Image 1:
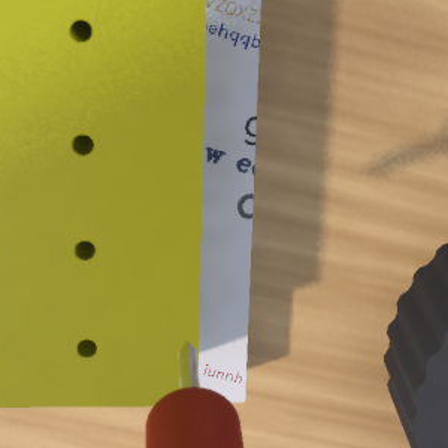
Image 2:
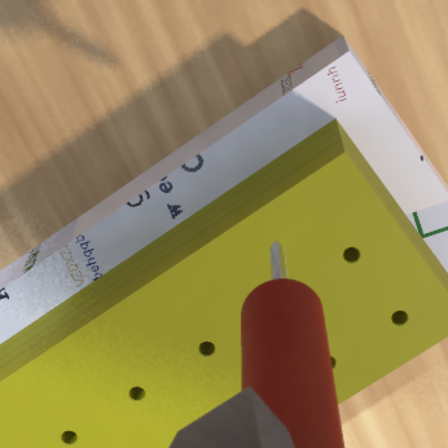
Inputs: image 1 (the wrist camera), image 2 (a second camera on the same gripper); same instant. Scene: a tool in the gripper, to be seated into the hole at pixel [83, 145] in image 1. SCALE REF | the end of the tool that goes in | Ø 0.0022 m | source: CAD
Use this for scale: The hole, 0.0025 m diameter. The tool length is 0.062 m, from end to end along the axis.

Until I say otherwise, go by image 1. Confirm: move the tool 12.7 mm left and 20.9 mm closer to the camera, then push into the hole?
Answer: Yes. It's already straight, so go ahead.
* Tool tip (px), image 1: (187, 342)
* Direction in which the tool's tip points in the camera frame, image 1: [-0.09, -0.40, 0.91]
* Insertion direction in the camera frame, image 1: [-0.09, -0.40, 0.91]
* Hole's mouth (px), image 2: (206, 348)
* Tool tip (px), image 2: (276, 240)
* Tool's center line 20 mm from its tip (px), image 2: (282, 312)
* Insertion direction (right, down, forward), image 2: [-0.09, -0.40, 0.91]
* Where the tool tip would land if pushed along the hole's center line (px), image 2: (273, 213)
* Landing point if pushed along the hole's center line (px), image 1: (184, 310)
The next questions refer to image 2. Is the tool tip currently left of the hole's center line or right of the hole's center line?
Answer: Right
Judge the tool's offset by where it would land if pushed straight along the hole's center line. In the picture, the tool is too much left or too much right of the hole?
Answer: Too much right
